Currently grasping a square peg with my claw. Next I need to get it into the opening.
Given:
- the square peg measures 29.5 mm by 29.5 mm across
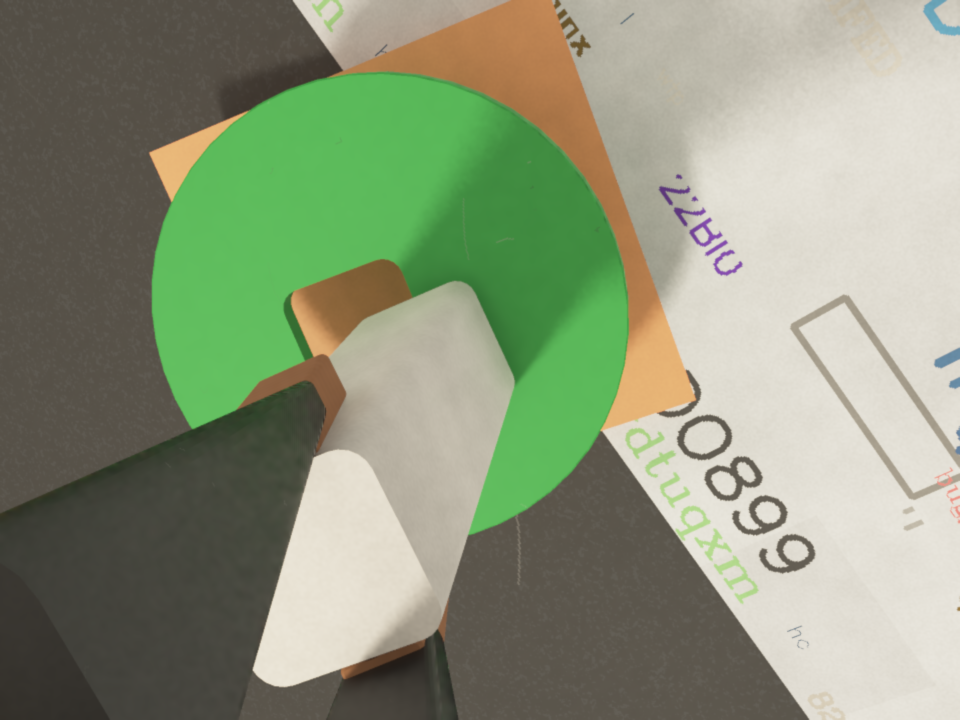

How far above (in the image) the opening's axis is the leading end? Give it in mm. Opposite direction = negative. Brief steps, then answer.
Leading end at [435, 358], opening at [360, 335]
Gap along the axis ≈ 2.4 mm
Pushed straight in, it lands at [437, 355]
Its miss has a component of 17.9 px down in the image
Scale that way ≈ 4.2 px/mm
Offset = 17.9 / 4.2 = 4.3 mm
So: -4.3

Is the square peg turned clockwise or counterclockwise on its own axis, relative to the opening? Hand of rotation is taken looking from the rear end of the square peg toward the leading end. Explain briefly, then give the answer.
Across its leading end, its midline runs from [407, 300] to [462, 415]
Matched to the opening, that would run from [410, 299] to [459, 416]
So it's rolled about 3° counterclockwise
So: Counterclockwise
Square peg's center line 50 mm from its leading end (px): [391, 434]
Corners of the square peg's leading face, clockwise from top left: [349, 325], [466, 274], [520, 392], [405, 438]
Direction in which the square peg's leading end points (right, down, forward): [0.12, -0.28, 0.95]
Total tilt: 0 degrees
